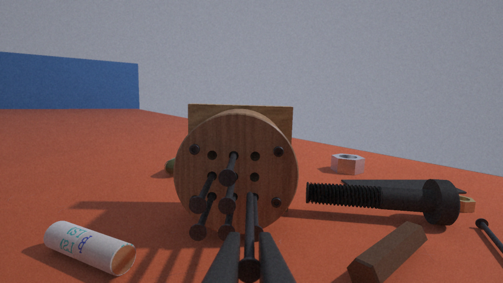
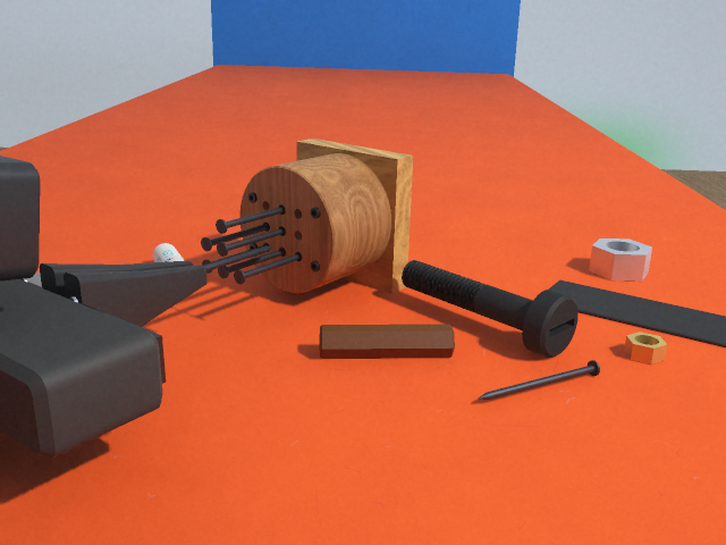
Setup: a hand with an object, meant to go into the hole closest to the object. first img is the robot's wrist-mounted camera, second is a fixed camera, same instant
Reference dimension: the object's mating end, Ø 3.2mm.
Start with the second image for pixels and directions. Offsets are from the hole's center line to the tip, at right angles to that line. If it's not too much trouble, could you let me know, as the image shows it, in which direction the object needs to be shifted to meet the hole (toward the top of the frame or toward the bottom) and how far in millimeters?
Toward the top of the frame, 1.5 mm
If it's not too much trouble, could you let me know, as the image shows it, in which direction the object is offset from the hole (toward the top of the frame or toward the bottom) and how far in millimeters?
Toward the bottom of the frame, 1.5 mm
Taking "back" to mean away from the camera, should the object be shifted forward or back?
forward
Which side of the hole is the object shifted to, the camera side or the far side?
The far side, 3.3 mm.
